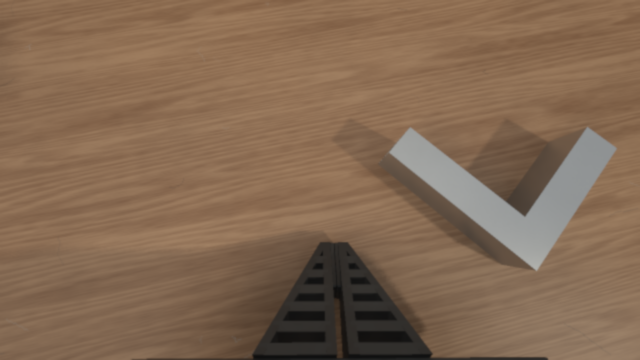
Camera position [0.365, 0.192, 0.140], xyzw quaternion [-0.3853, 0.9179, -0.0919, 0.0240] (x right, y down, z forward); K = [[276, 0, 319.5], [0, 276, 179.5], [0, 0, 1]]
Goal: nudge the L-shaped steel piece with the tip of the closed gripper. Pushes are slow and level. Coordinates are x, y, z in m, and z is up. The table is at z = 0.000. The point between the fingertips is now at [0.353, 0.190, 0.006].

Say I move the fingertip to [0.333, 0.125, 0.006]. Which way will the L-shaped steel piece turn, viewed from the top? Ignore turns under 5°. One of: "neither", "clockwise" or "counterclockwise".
clockwise

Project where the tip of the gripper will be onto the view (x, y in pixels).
[452, 182]

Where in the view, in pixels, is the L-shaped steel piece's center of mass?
[496, 193]
